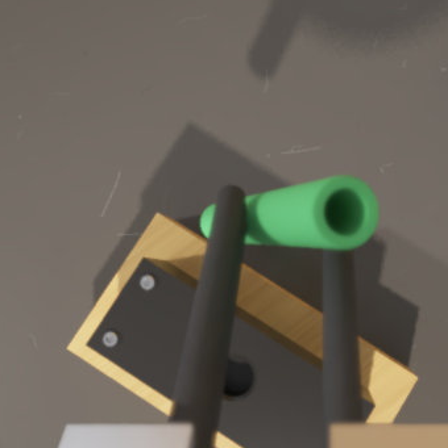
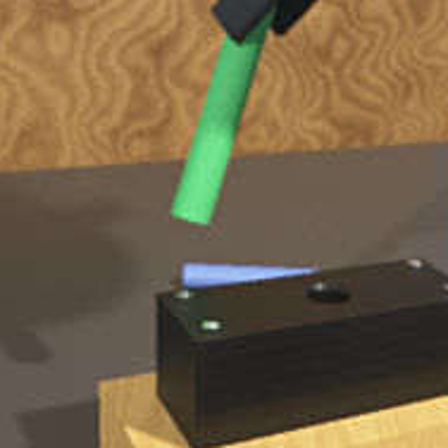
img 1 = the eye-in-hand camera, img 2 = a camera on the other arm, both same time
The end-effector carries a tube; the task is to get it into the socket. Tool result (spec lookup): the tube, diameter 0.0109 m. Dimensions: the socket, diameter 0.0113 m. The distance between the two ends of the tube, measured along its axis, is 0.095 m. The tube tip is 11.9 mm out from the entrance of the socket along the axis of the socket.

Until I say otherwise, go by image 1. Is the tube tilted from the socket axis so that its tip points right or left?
Left

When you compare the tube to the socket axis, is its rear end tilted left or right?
Right

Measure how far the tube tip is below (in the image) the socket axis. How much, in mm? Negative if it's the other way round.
-44.2

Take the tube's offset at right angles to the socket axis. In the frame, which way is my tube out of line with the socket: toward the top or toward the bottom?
top

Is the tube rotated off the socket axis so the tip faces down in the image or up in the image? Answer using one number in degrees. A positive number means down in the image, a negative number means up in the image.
-4

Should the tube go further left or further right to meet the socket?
right

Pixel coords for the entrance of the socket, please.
(233, 377)

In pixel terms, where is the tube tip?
(220, 222)

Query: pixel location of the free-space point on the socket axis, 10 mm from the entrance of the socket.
(228, 382)

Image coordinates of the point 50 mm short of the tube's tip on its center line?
(266, 218)

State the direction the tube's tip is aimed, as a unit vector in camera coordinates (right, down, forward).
[-0.34, 0.05, 0.94]

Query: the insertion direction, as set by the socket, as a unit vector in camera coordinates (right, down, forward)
[0.00, 0.13, 0.99]

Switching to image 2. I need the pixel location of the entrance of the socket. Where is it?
(327, 293)

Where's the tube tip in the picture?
(190, 218)

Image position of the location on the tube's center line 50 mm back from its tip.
(242, 47)

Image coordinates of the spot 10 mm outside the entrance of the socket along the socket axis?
(330, 258)

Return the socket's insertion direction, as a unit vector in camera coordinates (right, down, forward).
[-0.08, 0.94, 0.32]

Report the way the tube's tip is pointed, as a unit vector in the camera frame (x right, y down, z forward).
[-0.30, 0.95, 0.04]

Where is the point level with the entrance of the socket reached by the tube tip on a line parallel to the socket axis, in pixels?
(189, 257)

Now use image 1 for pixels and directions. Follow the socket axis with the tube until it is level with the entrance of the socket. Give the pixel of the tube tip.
(226, 226)

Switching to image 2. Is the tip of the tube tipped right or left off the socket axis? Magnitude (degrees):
Left, 14°

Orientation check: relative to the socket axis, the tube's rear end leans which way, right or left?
Right
